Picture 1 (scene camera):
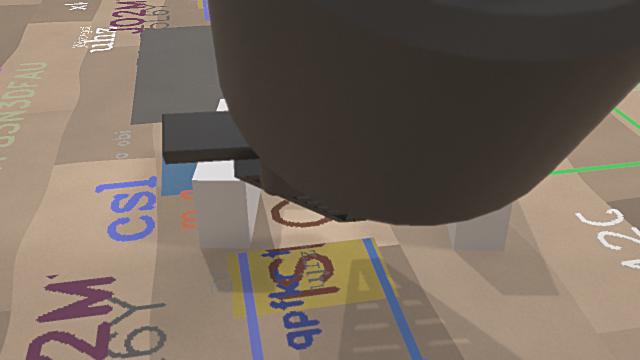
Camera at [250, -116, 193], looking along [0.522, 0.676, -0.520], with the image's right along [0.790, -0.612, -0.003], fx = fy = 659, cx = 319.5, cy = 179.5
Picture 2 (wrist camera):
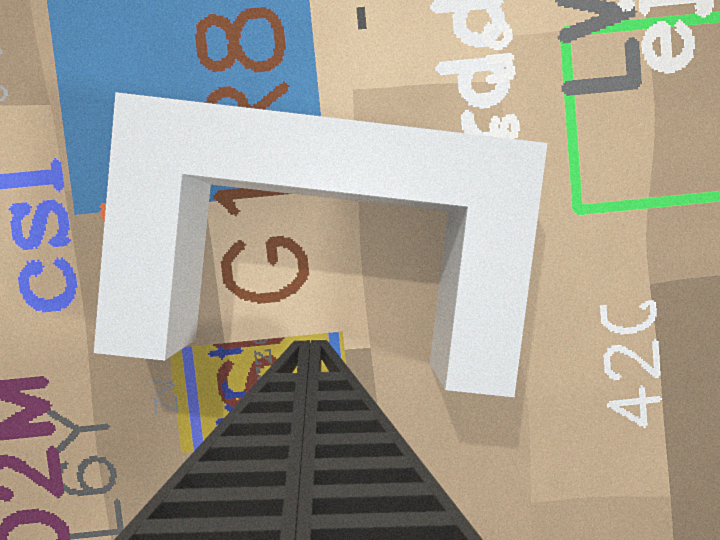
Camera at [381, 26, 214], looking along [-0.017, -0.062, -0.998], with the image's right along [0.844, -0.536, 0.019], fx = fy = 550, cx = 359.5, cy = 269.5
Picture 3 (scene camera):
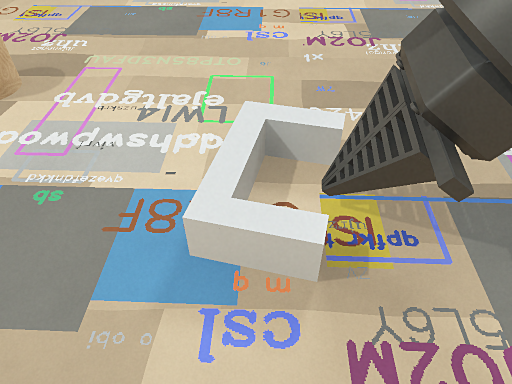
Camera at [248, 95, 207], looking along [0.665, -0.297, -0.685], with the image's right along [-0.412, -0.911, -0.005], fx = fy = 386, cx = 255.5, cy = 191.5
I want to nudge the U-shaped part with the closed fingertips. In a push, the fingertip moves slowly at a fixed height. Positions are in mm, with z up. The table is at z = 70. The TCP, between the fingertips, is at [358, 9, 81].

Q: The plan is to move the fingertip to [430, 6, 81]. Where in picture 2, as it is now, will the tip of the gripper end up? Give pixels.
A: [566, 200]

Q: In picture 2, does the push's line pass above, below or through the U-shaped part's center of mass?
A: Below it

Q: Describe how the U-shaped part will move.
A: It slides, and turns counterclockwise by about 40° (seen from above).
